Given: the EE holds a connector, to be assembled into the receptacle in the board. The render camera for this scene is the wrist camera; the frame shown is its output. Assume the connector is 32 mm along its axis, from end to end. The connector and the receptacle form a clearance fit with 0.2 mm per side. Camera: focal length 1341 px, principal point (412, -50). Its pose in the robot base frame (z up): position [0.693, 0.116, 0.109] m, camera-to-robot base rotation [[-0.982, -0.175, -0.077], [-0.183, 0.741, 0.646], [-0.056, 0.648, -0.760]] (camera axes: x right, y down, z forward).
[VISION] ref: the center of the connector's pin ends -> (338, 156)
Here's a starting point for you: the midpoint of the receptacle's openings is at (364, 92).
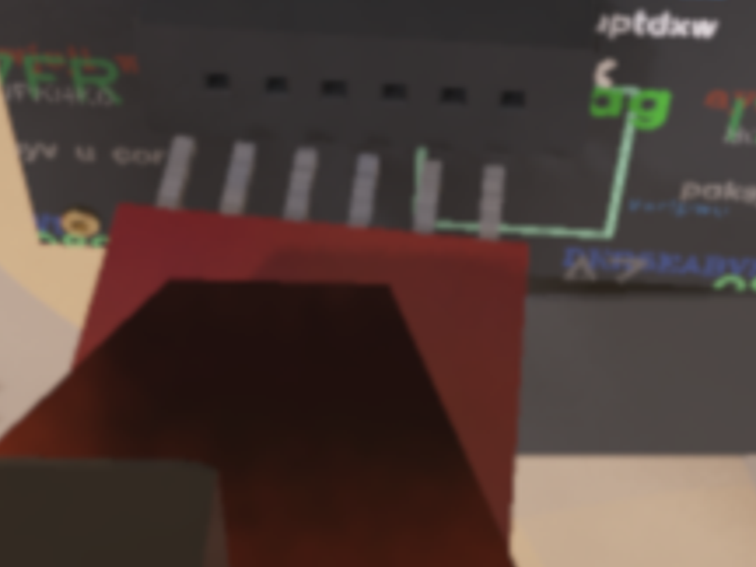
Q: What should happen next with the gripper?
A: Swing the connector's rear end 2 degrees right and 8 degrees towards the camera, pivoting on its leading end. Shift the connector 2 mm right. Then guide it straight in.
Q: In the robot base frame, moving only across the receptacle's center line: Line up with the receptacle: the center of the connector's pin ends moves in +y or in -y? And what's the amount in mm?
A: 0 mm
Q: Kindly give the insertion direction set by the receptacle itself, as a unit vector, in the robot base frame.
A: [0.00, 0.00, -1.00]
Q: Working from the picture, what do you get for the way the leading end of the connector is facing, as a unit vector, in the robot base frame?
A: [-0.03, -0.14, -0.99]
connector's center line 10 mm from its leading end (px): (319, 267)
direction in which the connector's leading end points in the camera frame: [0.11, -0.74, 0.66]
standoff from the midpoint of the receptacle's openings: 7 mm
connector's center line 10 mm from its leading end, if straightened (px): (325, 257)
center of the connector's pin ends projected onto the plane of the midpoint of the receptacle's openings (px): (346, 92)
